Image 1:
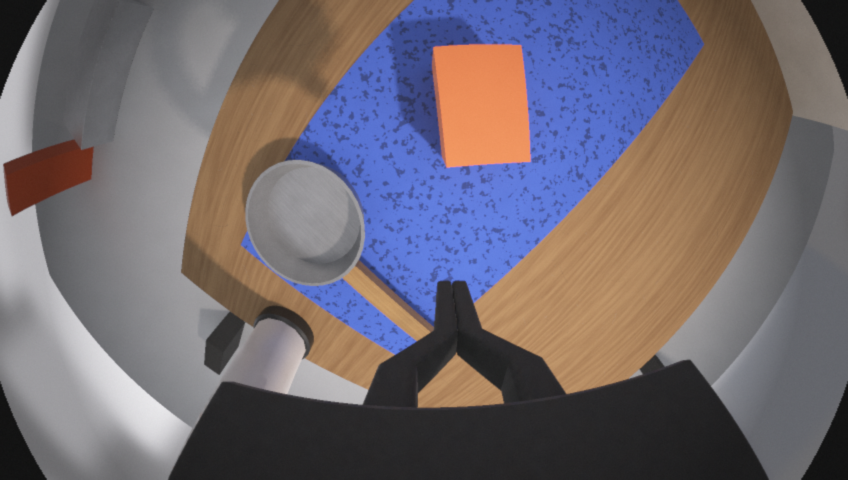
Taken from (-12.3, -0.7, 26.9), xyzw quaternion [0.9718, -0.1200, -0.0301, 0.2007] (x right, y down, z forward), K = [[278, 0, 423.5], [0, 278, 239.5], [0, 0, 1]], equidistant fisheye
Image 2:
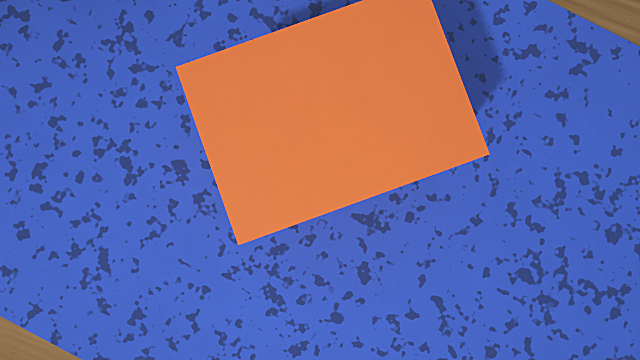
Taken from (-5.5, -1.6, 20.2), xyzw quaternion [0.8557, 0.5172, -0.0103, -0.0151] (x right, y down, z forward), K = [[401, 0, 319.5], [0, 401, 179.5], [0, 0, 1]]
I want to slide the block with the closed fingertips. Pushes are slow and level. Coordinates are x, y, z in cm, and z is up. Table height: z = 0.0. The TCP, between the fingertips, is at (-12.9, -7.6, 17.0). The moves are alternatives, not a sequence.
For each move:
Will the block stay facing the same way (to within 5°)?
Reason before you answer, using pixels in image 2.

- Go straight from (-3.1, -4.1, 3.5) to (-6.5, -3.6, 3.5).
Center of mass: (329, 126)
Path: (294, 274) to (267, 195)
Looking along the push, its line passes 3.4 cm left of the center of mass.
Pushing on the left turns it clockwise.
Answer: No.

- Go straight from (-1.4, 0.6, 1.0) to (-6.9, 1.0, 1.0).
Center of mass: (329, 126)
Path: (402, 249) to (356, 142)
Looking along the push, its line passes 1.1 cm right of the center of mass.
Pushing on the right turns it counterclockwise.
Answer: No.

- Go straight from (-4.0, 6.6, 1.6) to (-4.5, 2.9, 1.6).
Center of mass: (329, 126)
Path: (492, 140) to (415, 168)
Looking along the push, its line passes 2.9 cm left of the center of mass.
Pushing on the left turns it clockwise.
Answer: No.

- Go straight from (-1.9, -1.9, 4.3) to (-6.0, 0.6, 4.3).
Center of mass: (329, 126)
Path: (357, 278) to (365, 157)
Looking along the push, its line passes 1.5 cm right of the center of mass.
Pushing on the right turns it counterclockwise.
Answer: No.

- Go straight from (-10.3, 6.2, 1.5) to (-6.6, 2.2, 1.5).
Center of mass: (329, 126)
Path: (419, 27) to (382, 135)
Looking along the push, its line passes 2.4 cm left of the center of mass.
Pushing on the left turns it clockwise.
Answer: No.

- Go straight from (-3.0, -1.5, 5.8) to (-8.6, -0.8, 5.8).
Center of mass: (329, 126)
Path: (354, 254) to (301, 107)
Looking along the push, its line passes 0.9 cm left of the center of mass.
Pushing on the left turns it clockwise.
Answer: No.
